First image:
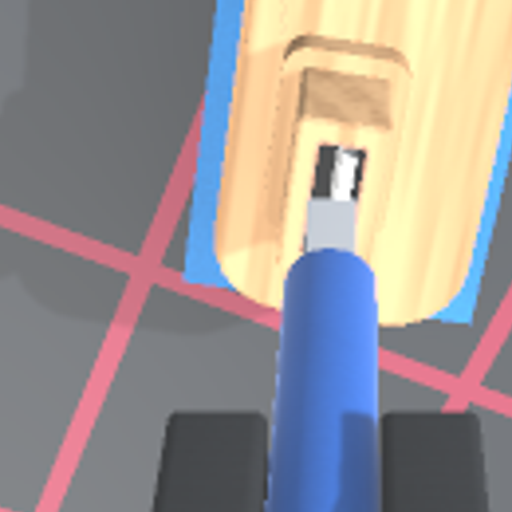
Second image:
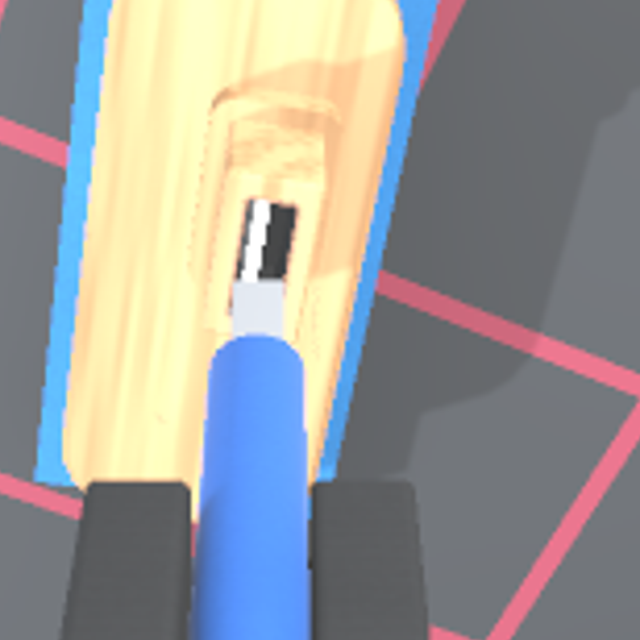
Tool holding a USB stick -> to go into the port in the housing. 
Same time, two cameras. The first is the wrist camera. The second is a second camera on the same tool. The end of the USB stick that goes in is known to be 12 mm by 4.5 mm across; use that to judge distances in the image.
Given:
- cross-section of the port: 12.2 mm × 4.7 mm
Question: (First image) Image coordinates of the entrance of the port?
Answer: (333, 202)
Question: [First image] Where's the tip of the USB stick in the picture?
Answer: (332, 255)
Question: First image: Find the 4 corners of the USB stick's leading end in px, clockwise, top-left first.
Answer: (307, 196), (356, 196), (357, 311), (309, 311)
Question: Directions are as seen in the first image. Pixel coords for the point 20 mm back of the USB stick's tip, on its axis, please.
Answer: (329, 368)
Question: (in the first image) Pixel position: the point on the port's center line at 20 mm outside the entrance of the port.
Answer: (330, 301)
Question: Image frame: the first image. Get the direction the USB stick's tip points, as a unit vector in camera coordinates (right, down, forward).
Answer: [0.00, -0.59, 0.81]
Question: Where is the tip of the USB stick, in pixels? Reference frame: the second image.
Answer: (259, 340)
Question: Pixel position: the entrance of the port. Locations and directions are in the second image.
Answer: (262, 262)
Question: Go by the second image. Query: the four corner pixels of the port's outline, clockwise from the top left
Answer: (248, 199), (298, 207), (276, 322), (228, 315)
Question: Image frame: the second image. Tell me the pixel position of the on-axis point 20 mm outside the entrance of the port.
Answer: (259, 365)
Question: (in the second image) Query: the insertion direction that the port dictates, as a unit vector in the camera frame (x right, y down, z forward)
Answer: [0.00, -0.58, 0.81]
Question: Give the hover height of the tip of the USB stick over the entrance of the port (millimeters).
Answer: 13.4
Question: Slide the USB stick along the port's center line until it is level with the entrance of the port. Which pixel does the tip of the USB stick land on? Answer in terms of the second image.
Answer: (261, 273)
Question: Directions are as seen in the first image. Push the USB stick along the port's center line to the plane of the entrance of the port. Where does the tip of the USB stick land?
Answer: (334, 191)
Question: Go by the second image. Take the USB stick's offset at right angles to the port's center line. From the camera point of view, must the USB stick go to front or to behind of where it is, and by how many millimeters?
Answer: To front, 1.2 mm
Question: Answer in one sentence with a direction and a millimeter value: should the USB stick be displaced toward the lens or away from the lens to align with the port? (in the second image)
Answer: It should be displaced 1.2 mm toward the lens.
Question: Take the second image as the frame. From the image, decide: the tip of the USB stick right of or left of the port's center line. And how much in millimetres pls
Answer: 0.1 mm left
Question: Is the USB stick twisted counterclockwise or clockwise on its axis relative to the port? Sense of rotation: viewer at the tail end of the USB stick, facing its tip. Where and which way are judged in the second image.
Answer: Counterclockwise
